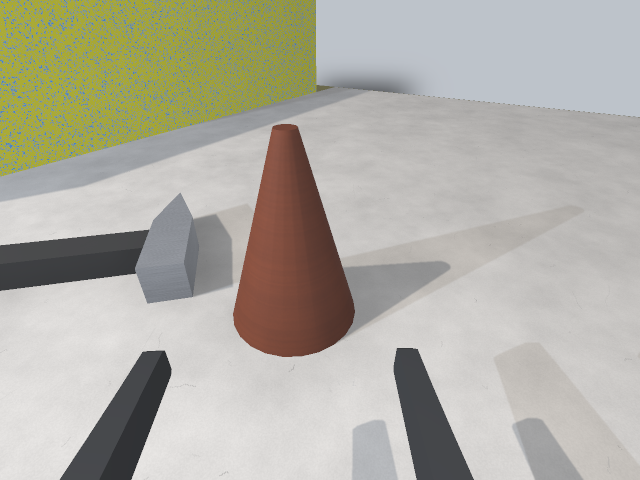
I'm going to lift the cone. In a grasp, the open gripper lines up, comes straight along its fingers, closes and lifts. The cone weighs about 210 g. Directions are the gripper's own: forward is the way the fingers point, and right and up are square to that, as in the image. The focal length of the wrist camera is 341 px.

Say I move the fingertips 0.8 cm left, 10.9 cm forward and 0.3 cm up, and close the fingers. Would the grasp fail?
No.

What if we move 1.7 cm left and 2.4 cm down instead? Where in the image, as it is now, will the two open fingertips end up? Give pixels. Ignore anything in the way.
[134, 409] and [335, 406]

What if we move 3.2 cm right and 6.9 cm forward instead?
[292, 234] and [434, 233]

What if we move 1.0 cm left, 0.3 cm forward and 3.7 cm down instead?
[166, 422] and [352, 419]

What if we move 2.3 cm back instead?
[133, 441] and [414, 437]

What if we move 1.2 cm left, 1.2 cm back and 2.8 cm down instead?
[137, 453] and [353, 450]

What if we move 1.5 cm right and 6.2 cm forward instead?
[252, 243] and [401, 242]

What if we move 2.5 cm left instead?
[82, 361] and [310, 358]

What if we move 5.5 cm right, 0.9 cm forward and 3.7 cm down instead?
[349, 402] and [524, 400]
